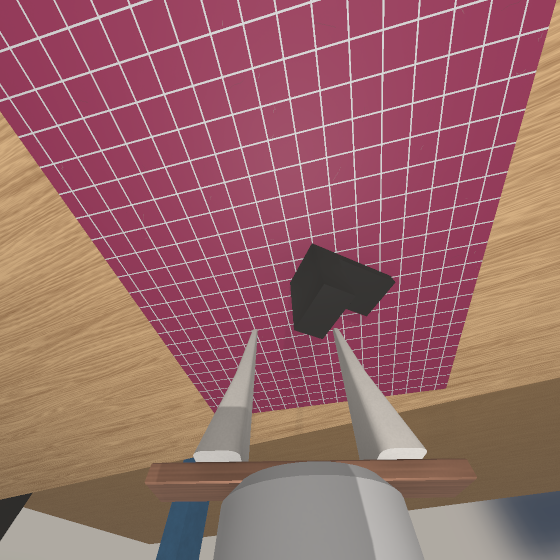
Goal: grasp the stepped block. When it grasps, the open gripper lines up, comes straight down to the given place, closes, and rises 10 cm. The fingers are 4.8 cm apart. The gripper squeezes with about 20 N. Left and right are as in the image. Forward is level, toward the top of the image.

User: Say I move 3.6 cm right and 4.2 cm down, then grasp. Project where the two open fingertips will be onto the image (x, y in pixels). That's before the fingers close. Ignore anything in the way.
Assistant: [306, 291] and [367, 291]

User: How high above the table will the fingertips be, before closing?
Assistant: 3.3 cm

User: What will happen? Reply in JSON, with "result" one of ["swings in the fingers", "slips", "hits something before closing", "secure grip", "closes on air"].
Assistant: {"result": "hits something before closing"}

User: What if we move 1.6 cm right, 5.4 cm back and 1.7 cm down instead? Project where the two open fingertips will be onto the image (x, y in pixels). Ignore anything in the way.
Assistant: [281, 363] and [340, 362]

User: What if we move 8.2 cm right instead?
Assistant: [385, 330] and [461, 329]

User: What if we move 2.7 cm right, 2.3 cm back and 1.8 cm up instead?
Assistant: [300, 379] and [377, 378]

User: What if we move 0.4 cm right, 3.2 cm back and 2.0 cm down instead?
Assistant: [266, 342] and [327, 342]

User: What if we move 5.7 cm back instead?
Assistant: [261, 385] and [324, 384]

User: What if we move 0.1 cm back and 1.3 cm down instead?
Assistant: [258, 318] and [329, 317]

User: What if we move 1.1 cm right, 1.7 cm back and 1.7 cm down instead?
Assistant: [274, 330] and [340, 329]

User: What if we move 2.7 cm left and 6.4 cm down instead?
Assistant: [231, 277] and [287, 276]
